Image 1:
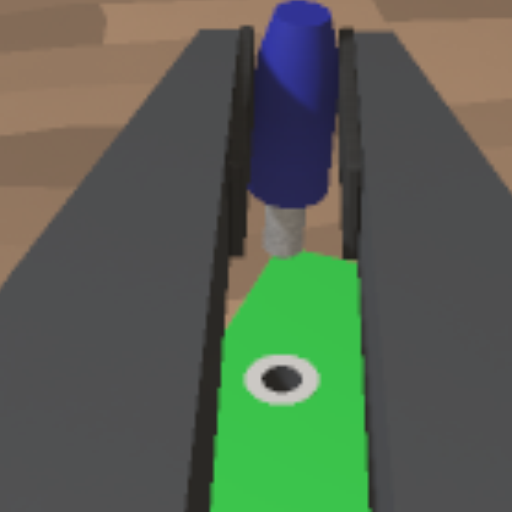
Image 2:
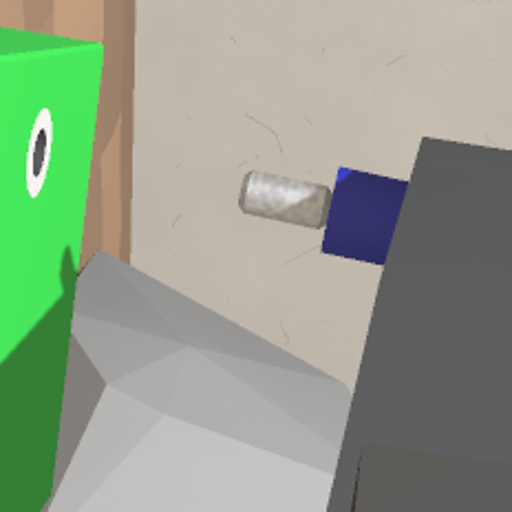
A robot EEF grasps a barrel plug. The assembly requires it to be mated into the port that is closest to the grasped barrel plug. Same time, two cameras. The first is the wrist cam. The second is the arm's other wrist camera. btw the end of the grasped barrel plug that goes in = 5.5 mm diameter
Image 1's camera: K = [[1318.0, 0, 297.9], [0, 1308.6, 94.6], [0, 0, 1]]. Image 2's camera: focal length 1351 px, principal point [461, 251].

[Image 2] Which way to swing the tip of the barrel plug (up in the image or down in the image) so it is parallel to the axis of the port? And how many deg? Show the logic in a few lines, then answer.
Tip at [241, 190]
10 mm back along its center line: [321, 207]
If it were straight, that would be at [322, 202]
The difference has a component of 5.0 px down in the image
At about 8.11 px/mm, that's 5.0 / 8.11 = 0.6 mm
Its back end leans asin(0.6 / 10) = 3° that way, so its tip points up in the image
Final answer: 3 degrees down
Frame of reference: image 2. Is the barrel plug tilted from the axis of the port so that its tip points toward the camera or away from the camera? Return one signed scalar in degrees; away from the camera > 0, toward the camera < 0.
-1
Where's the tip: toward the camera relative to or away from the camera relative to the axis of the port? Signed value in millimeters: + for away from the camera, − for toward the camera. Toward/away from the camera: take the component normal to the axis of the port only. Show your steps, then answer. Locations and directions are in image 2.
Image 2: tip at [241, 190], port at [39, 152]
Image 1: tip at [282, 250], port at [281, 379]
Let g be the gap along the axis, d the offset away from image 2's camera, and s the offset downward in image 2
s ≈ 0.7 mm
In image 2 it looks 24.0 mm out along the axis: 0.97 g + 0.23 d = 24.0
In image 1 it looks -0.1 mm across the axis (right is positive): 0.48 d + 0.88 s = -0.1
Solving: g = 25.1 mm, d = -1.5 mm
Final answer: -1.5
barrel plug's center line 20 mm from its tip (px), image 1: [292, 128]
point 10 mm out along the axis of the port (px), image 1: [282, 327]
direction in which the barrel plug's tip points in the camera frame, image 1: [-0.07, 0.86, 0.51]
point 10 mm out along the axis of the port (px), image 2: [121, 165]
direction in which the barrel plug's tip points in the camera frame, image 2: [-0.97, -0.21, -0.09]
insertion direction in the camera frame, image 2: [-0.99, -0.15, -0.08]
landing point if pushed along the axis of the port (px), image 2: [35, 158]
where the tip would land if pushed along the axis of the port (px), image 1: [281, 386]
